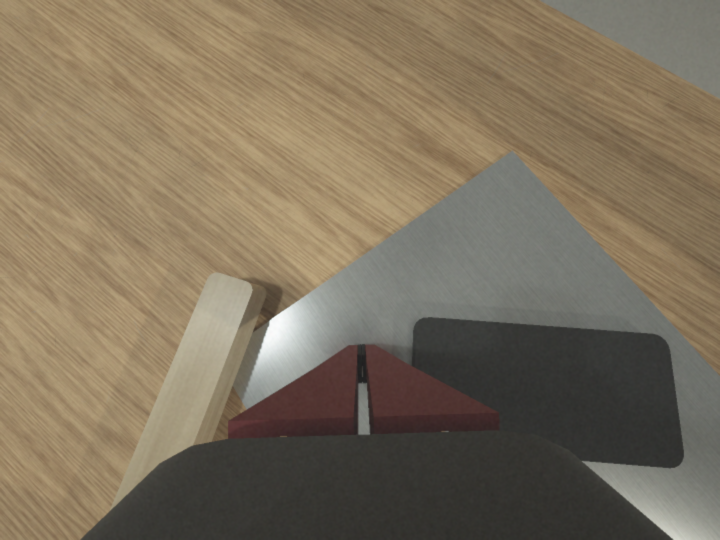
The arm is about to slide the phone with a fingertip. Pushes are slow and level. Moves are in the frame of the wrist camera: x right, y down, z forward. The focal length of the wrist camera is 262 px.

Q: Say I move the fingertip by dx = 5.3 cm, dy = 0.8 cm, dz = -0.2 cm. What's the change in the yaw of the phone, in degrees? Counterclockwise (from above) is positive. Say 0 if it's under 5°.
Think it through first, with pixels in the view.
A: The push goes from (361, 356) to (446, 370).
In the view, it goes mostly right.
The center of mass is at (539, 386).
The push's line passes through the center of mass.
Pushing right, through the center of mass, slides it with almost no turn.
Answer: 0
